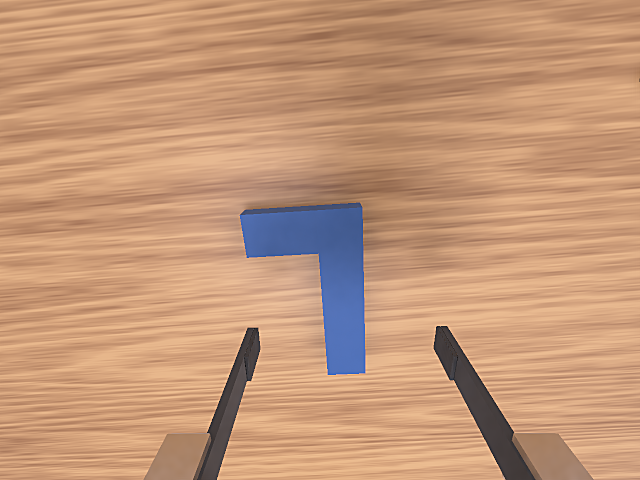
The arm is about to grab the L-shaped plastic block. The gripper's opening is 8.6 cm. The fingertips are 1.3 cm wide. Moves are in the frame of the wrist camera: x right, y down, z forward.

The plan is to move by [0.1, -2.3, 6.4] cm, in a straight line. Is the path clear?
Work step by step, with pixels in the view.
Path of the gripper's tip: [346, 337] to [339, 274]
Height above the table: 5.1 cm to -1.6 cm
After 5.2 cm, a finger hits the table at [410, 276].
Answer: No

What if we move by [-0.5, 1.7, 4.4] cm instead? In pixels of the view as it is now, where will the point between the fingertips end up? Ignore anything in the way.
[332, 341]

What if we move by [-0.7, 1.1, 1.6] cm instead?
[332, 347]

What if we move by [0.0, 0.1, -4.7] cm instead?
[359, 386]

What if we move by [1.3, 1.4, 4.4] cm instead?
[360, 337]
